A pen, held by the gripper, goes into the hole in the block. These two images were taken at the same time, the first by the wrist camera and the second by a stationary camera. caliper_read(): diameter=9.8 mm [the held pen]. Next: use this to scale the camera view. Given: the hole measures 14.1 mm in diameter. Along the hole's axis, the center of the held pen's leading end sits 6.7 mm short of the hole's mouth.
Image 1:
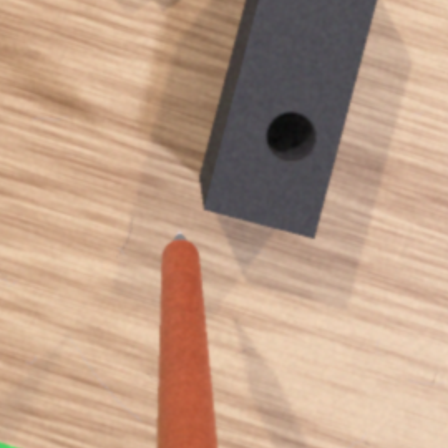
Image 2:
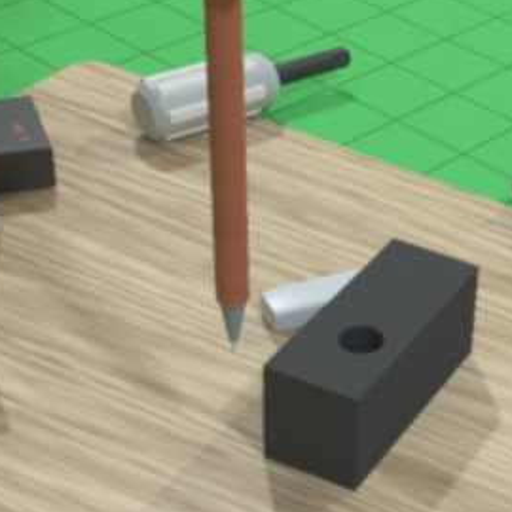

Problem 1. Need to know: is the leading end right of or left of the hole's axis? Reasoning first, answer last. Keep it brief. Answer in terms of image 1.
Leading end at (179, 233), hole at (291, 137)
Gap along the axis ≈ 6.7 mm
Pushed straight in, it lands at (179, 225)
Its miss has a component of 132.7 px left
Scale that way ≈ 3.5 px/mm
Offset = 132.7 / 3.5 = 37.9 mm
Final answer: left
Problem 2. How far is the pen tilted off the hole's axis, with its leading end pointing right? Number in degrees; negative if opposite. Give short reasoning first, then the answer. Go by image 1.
Leading end at (179, 233)
50 mm back along its center line: (182, 304)
If it were straight, that would be at (183, 304)
The difference has a component of 1.4 px left
At about 4.5 px/mm, that's 1.4 / 4.5 = 0.3 mm
Its rear end leans asin(0.3 / 50) = 0° that way
Final answer: 0
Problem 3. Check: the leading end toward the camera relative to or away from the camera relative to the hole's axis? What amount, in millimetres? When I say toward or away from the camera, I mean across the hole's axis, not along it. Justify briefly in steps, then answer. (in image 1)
Image 1: leading end at (179, 233), hole at (291, 137)
Image 2: leading end at (234, 352), hole at (361, 339)
Let g be the gap along the axis, d the offset away from image 1's camera, and s the offset to the right in image 1
s ≈ -37.9 mm
In image 1 it looks 4.7 mm out along the axis: 0.25 g + 0.93 d + 0.28 s = 4.7
In image 2 it looks -5.0 mm out along the axis: 0.8 g - 0.6 d + 0.04 s = -5.0
Solving: g = 6.7 mm, d = 14.7 mm
Final answer: away, 14.7 mm
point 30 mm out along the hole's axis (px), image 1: (307, 162)
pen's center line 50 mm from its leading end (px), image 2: (229, 210)
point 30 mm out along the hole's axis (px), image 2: (363, 259)
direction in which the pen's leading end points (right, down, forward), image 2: [-0.12, 0.81, 0.57]
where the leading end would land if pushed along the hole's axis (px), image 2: (234, 370)
